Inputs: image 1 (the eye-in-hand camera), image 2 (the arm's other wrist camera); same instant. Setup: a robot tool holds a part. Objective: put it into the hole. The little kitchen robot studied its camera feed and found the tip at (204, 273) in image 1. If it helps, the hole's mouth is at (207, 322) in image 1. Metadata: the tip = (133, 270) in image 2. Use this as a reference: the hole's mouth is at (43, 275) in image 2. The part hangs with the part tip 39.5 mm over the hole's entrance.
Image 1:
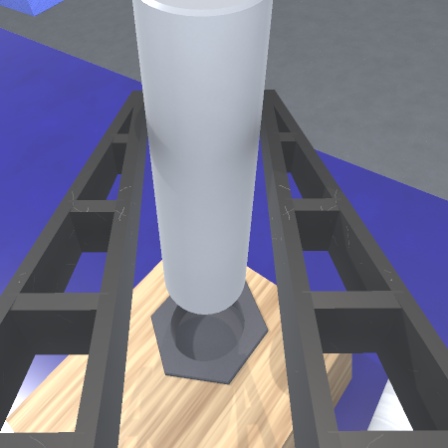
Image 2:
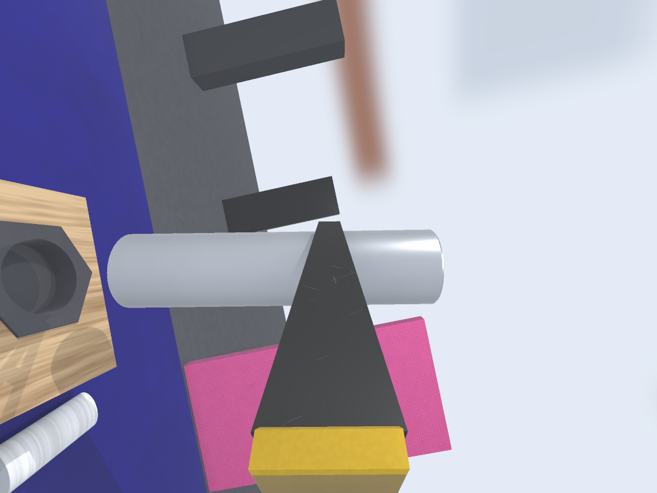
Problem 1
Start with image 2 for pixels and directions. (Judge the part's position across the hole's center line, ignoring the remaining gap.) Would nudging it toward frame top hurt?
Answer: No
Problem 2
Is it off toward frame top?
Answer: No
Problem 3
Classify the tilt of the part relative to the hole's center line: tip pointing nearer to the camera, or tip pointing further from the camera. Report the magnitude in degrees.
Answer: Nearer, 1.3°
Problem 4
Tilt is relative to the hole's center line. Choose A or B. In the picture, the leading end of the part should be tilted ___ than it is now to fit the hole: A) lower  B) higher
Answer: A
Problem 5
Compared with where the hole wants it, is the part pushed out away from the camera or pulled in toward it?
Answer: Pushed out
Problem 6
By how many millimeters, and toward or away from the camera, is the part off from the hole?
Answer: 2 mm away from the camera.
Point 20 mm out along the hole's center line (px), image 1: (199, 297)
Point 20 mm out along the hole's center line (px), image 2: (85, 266)
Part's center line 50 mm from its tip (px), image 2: (244, 269)
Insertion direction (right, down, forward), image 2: [-0.98, 0.21, 0.05]
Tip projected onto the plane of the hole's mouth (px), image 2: (50, 288)
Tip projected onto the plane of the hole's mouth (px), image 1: (220, 325)
